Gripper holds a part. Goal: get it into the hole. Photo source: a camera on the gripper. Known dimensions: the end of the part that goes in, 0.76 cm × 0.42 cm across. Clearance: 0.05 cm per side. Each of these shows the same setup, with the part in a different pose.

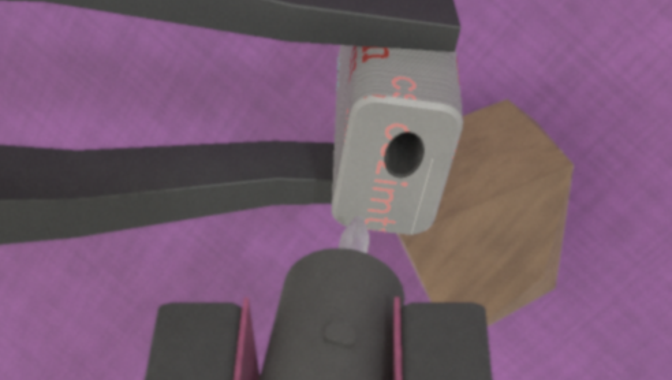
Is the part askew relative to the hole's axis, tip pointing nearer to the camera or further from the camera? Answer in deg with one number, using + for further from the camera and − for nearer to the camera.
1
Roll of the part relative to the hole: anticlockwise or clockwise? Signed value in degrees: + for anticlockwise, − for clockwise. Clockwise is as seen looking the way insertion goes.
-2
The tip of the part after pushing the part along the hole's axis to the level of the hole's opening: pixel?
[358, 186]

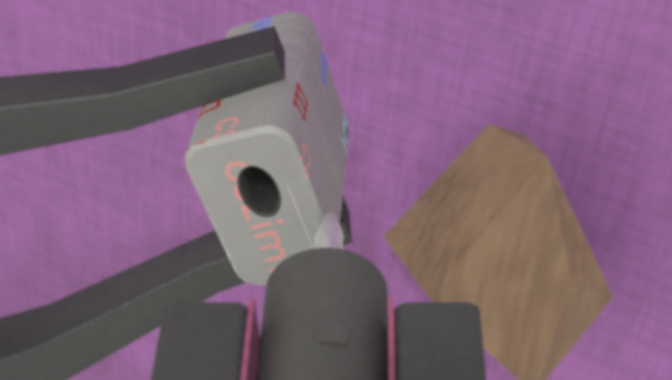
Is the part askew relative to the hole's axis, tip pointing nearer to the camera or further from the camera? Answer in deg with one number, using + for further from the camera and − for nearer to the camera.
-9
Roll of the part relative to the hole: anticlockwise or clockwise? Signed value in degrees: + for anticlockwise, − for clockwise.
-25
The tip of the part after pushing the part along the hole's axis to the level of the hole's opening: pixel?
[329, 220]

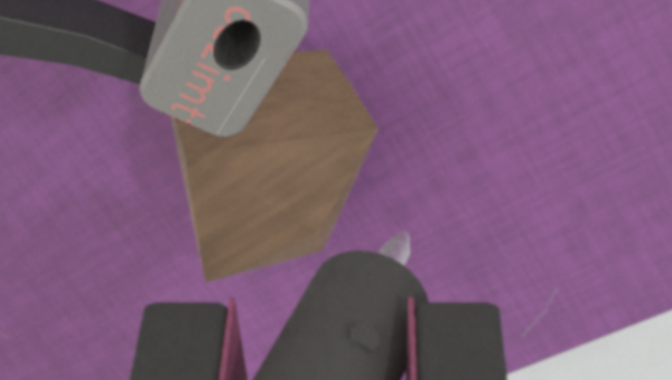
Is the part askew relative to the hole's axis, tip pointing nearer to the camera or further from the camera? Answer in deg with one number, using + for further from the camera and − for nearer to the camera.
5
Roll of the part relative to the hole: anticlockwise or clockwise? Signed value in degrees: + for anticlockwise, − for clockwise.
4
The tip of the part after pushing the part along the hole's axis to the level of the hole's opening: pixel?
[399, 175]

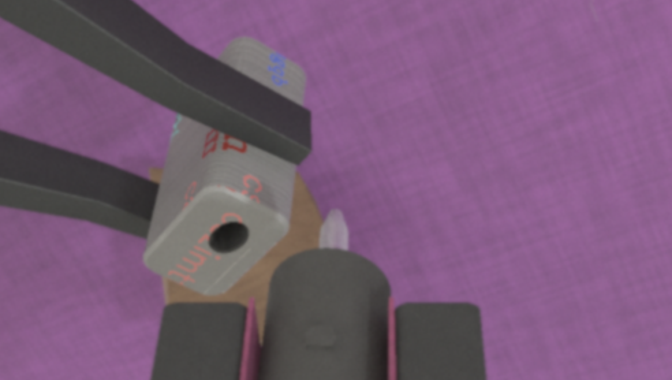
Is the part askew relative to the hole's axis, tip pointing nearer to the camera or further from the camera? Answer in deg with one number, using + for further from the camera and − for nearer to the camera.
0
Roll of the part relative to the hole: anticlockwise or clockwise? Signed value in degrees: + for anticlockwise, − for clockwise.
37
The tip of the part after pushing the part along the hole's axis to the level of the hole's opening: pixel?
[339, 161]

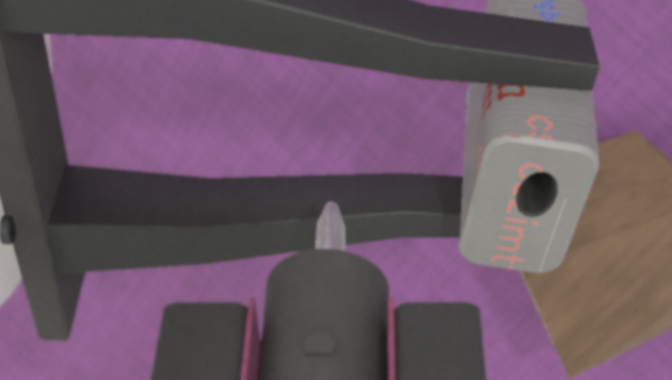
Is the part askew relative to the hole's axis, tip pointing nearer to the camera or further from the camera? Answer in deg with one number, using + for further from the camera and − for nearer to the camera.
-7
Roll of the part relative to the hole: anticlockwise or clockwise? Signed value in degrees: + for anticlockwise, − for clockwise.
7
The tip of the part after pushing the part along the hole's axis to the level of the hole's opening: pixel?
[336, 186]

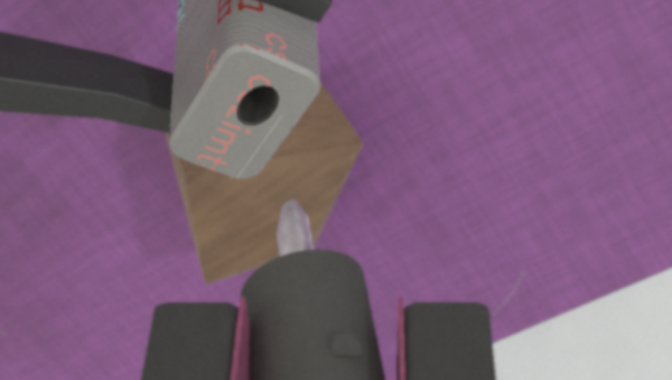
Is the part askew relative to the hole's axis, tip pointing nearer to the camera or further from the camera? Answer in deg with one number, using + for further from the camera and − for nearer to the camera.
-5
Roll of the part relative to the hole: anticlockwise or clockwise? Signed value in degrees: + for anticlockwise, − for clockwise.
11
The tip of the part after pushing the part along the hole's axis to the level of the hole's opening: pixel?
[285, 103]

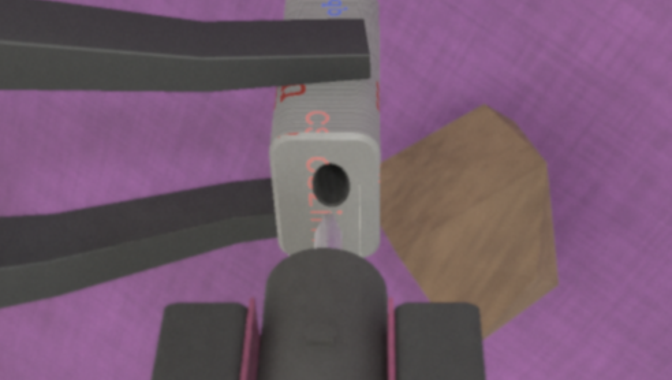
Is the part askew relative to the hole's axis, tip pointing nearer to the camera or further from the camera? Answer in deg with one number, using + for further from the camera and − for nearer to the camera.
0
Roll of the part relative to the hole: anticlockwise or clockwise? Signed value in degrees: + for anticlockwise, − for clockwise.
0
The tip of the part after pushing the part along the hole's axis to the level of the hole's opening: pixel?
[331, 185]

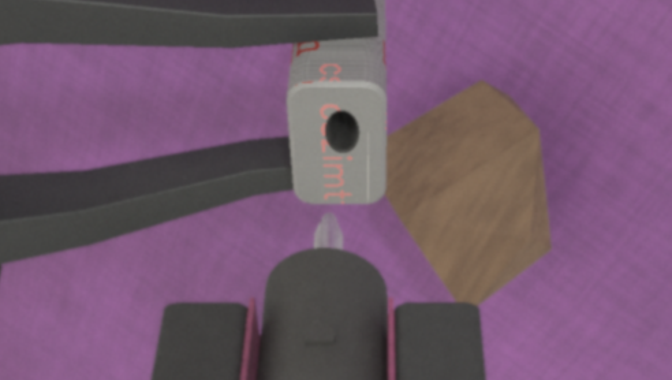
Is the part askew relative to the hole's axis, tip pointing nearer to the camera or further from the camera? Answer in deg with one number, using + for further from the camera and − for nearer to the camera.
-2
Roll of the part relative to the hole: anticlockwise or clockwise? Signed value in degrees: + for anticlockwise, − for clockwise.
0
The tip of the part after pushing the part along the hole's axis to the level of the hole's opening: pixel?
[334, 112]
